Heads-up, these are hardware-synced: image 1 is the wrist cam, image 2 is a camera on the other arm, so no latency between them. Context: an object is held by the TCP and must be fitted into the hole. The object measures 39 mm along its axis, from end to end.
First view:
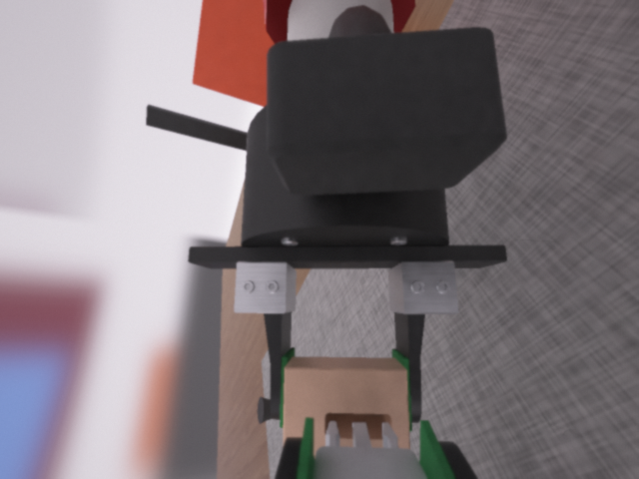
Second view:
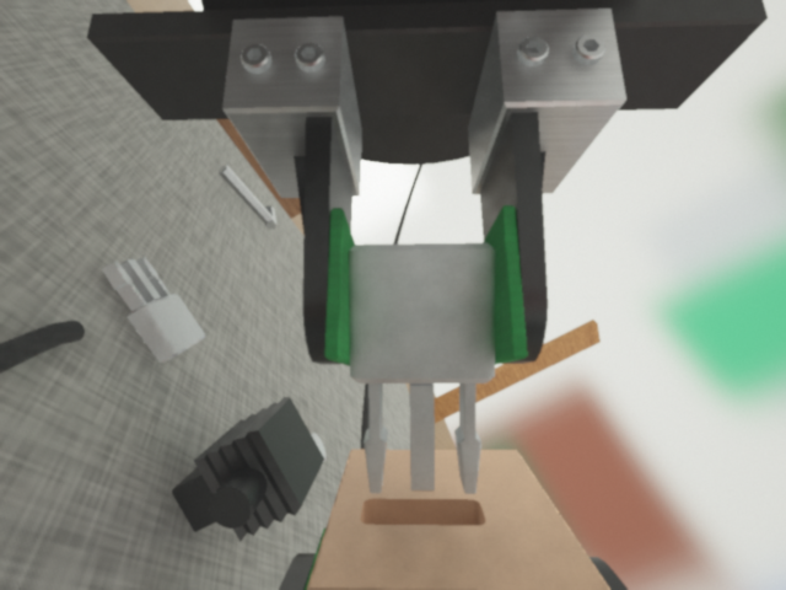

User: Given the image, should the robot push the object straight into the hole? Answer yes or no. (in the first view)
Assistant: Yes. It's lined up and straight, so guide it straight in.
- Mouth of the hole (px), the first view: (358, 426)
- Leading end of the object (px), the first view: (359, 432)
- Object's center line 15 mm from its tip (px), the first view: (364, 460)
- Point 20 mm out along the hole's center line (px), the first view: (364, 461)
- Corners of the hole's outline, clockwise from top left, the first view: (324, 412), (391, 414), (392, 440), (324, 438)
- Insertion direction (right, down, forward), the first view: [0.05, 0.19, 0.98]
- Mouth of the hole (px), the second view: (422, 511)
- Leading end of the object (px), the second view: (422, 483)
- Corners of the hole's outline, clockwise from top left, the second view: (364, 498), (478, 499), (487, 525), (359, 524)
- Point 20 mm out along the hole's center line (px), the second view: (421, 389)
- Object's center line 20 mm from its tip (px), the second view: (421, 361)
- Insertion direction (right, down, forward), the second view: [0.01, 1.00, 0.04]
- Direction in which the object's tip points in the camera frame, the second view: [0.01, 1.00, 0.04]
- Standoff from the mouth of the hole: 4.5 mm
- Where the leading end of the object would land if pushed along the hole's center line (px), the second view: (422, 511)
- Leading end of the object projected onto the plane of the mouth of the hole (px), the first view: (358, 426)
